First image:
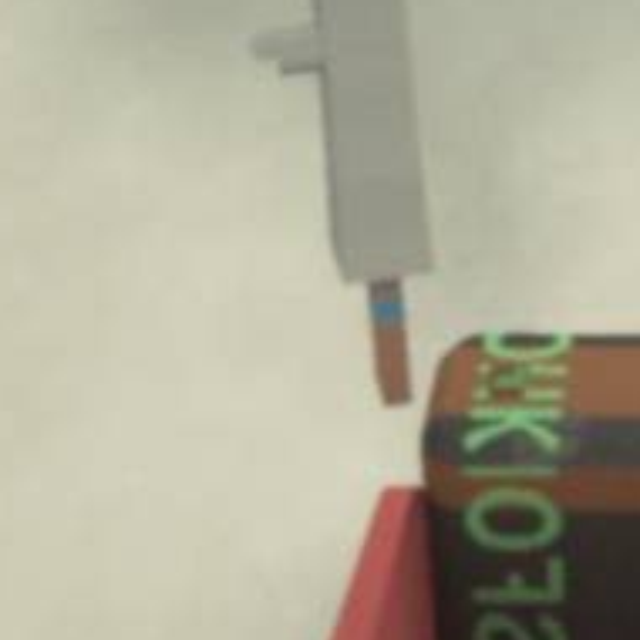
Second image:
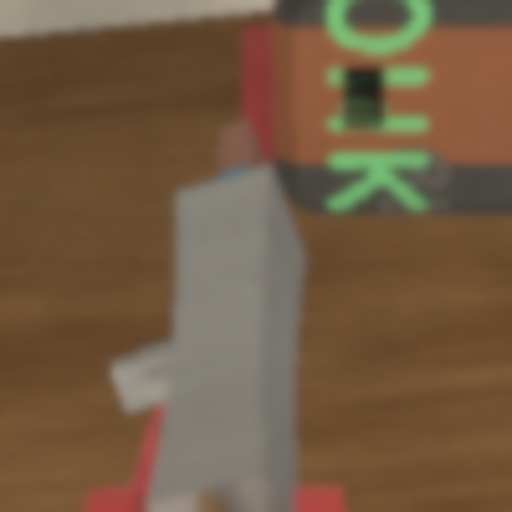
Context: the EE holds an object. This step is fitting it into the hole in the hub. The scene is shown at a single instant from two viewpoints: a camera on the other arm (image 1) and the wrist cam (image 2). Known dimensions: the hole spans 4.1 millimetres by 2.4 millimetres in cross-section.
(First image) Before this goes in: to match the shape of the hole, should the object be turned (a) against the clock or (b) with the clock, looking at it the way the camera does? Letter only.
b
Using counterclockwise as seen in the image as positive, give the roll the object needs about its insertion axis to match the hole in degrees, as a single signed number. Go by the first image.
-18
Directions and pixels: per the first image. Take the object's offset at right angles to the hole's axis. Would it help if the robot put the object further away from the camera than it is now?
Yes
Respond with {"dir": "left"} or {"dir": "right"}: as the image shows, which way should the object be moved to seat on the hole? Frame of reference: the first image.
{"dir": "right"}
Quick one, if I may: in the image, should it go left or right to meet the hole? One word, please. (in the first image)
right
